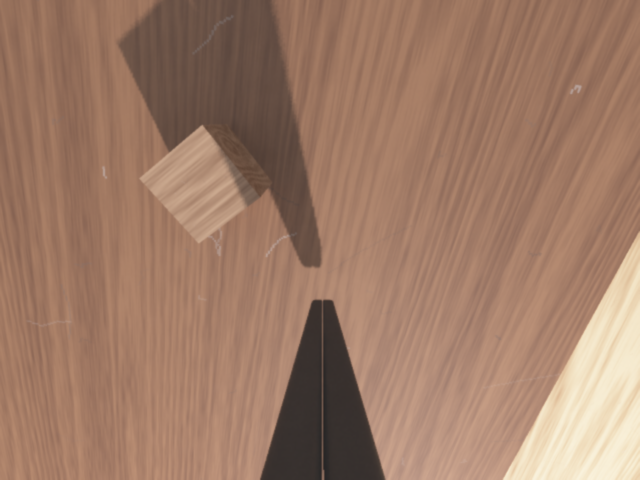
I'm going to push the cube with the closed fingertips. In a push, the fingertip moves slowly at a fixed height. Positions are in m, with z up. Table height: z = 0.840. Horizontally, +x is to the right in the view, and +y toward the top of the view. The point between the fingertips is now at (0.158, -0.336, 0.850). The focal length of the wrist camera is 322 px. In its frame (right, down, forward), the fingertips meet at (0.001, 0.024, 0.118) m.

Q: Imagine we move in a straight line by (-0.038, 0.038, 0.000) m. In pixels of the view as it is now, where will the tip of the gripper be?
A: (206, 206)

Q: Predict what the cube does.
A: It slides, and turns clockwise by about 35° (seen from above).

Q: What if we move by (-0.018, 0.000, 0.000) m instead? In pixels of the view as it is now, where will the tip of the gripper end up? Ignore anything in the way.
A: (272, 306)

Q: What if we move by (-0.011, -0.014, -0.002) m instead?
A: (295, 334)
